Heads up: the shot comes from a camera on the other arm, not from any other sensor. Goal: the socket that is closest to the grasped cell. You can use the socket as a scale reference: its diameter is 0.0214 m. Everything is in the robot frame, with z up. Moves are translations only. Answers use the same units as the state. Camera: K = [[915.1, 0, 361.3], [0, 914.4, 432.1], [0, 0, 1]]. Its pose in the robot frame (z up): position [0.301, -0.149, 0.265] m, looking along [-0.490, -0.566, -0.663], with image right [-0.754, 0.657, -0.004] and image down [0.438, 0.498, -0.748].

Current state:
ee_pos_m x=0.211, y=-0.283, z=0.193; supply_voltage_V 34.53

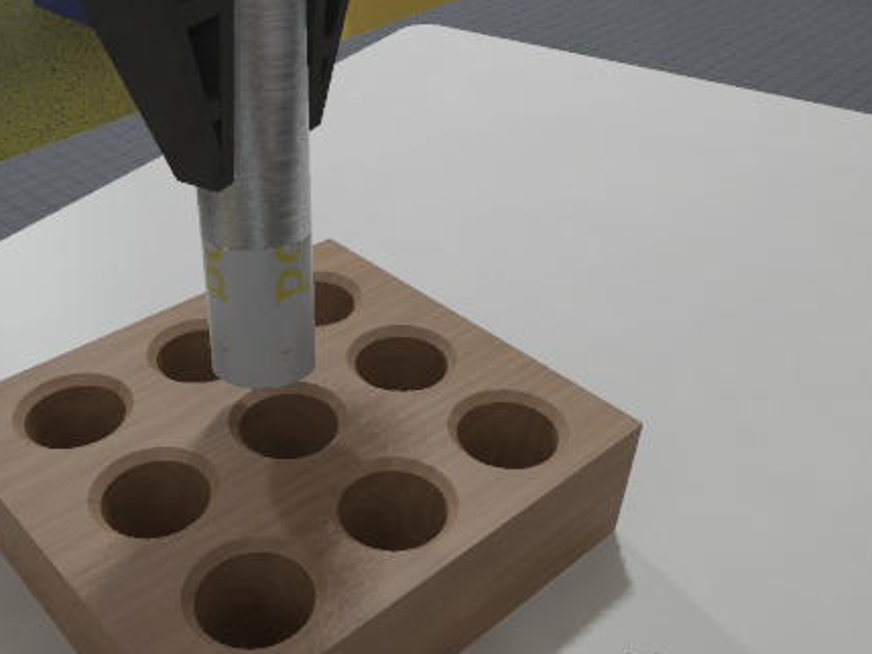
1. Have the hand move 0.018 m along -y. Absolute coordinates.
x=0.211, y=-0.301, z=0.193

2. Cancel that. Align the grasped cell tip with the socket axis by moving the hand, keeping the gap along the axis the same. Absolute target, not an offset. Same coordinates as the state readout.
x=0.209, y=-0.278, z=0.193
